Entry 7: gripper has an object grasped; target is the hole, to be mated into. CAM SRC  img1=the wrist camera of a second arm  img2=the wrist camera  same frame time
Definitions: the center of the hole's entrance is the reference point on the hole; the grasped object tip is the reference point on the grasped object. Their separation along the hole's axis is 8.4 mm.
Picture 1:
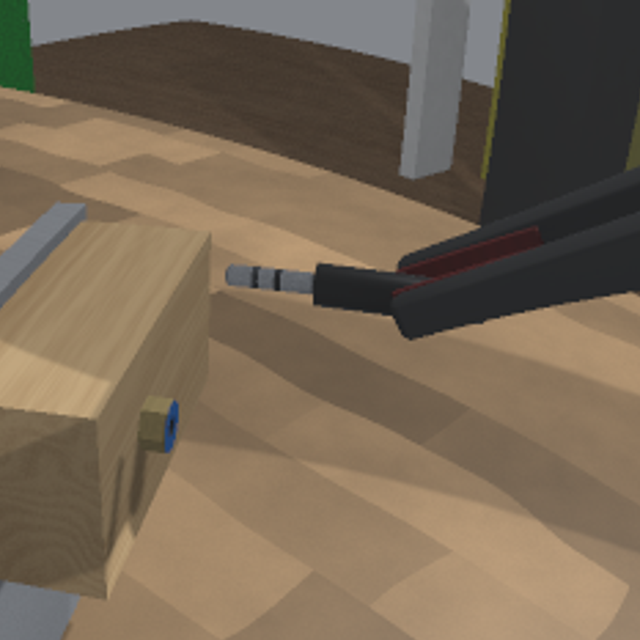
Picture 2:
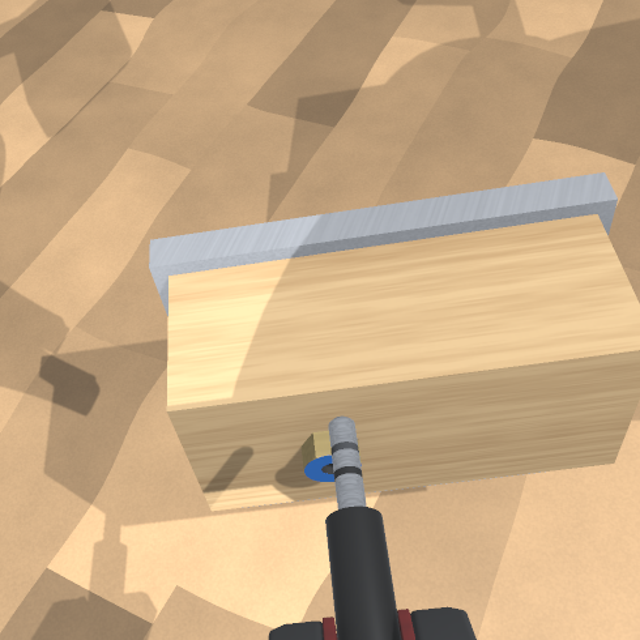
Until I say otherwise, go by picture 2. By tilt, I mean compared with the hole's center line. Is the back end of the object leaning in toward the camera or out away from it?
toward
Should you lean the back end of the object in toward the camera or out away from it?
away
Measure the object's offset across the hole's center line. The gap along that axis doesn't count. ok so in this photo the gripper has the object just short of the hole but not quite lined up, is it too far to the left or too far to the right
too far to the right
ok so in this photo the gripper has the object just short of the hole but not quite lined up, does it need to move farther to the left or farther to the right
farther to the left
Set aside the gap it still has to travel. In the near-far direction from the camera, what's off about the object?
It's too near the camera.
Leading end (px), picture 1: [226, 274]
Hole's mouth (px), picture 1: [171, 426]
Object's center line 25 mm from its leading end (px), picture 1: [386, 293]
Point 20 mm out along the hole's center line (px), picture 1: [284, 445]
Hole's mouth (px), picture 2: [332, 468]
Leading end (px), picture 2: [341, 421]
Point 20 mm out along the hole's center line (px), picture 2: [348, 588]
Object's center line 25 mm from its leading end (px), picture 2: [365, 611]
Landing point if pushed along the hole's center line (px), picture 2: [333, 368]
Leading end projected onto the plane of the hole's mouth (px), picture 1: [174, 268]
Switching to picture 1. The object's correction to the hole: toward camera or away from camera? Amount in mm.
Away from camera, 12.6 mm.
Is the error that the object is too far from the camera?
No
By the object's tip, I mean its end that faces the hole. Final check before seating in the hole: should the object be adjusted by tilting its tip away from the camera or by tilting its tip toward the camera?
It should be adjusted by tilting its tip 2° toward the camera.
